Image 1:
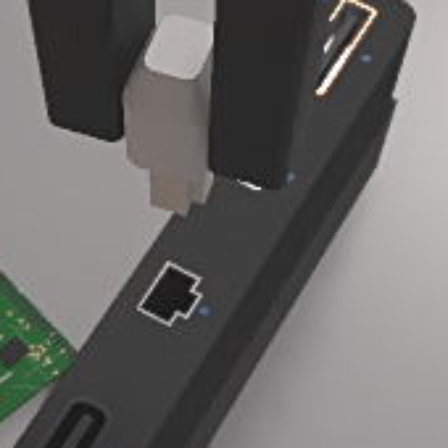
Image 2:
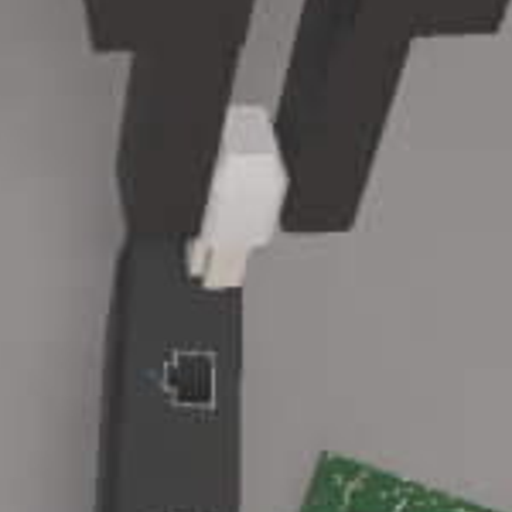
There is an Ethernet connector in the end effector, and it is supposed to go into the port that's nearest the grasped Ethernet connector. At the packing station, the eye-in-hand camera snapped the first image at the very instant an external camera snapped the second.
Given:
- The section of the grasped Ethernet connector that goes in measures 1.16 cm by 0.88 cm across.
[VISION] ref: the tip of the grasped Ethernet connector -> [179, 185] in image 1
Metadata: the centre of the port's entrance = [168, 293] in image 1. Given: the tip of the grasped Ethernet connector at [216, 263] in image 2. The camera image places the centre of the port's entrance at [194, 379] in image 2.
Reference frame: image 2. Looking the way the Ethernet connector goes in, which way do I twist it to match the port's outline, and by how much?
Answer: Clockwise, 10.8°
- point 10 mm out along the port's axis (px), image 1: [168, 270]
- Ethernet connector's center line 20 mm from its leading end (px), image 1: [179, 114]
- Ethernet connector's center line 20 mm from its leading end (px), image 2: [233, 191]
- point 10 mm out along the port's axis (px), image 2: [201, 349]
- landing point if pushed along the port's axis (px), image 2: [188, 386]
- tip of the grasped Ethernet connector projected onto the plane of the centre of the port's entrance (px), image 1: [178, 289]
